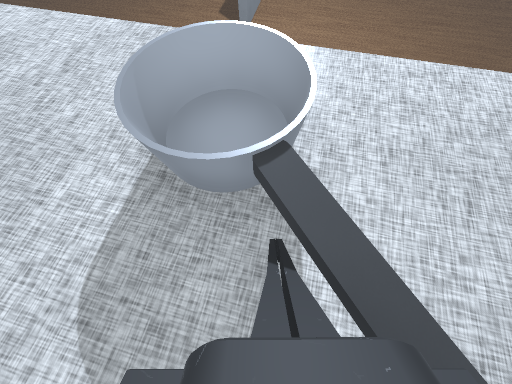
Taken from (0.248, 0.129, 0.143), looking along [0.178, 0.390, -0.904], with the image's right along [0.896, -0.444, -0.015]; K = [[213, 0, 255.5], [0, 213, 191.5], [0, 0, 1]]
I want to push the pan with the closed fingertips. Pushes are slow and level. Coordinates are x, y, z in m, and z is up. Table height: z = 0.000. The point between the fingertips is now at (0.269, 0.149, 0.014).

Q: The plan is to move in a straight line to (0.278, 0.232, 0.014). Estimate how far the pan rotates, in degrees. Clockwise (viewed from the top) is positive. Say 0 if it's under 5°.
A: 0

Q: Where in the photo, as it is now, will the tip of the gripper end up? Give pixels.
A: (233, 138)

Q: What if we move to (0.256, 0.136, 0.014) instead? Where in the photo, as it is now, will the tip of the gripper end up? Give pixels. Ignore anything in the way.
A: (267, 273)

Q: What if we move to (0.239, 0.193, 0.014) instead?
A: (204, 202)

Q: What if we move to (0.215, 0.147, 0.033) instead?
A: (180, 288)
